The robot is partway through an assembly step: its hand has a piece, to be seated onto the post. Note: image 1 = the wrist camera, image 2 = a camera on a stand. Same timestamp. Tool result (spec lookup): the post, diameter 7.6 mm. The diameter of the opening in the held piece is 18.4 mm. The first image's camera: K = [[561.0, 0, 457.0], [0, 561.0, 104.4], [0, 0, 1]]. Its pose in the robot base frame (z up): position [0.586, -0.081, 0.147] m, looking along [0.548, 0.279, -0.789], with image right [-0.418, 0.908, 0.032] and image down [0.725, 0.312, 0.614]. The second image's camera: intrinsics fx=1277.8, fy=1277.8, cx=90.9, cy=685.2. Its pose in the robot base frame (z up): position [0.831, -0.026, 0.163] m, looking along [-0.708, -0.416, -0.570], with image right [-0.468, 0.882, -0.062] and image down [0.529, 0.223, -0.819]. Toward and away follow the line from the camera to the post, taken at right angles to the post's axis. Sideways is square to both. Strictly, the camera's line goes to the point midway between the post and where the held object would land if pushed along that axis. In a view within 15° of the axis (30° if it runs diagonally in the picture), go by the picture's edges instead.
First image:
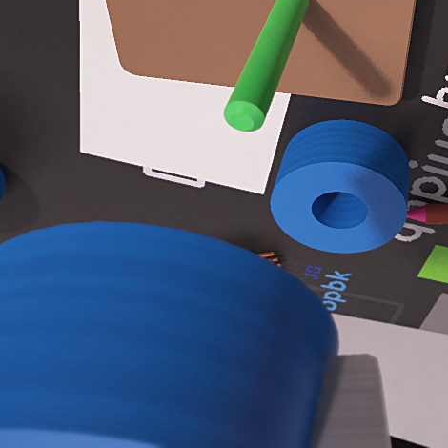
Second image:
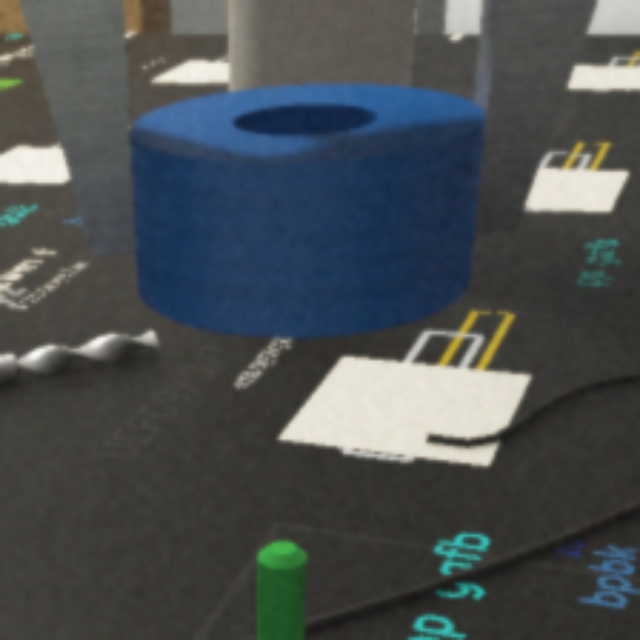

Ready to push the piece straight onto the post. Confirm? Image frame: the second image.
Yes. It's lined up and straight, so guide it straight on.
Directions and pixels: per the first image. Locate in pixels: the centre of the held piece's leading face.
(166, 332)
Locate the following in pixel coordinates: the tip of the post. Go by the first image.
(241, 122)
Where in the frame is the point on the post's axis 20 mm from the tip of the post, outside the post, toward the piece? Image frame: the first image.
(207, 201)
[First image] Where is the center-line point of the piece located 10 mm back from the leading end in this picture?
(134, 412)
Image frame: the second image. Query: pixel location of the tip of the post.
(282, 547)
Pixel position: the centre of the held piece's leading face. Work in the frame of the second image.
(300, 281)
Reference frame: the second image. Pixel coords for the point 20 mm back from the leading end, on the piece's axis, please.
(304, 125)
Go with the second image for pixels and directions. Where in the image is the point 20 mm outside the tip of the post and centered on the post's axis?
(285, 428)
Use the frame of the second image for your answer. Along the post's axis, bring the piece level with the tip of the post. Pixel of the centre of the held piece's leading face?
(291, 550)
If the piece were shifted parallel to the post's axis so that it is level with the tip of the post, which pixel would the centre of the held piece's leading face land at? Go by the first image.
(250, 125)
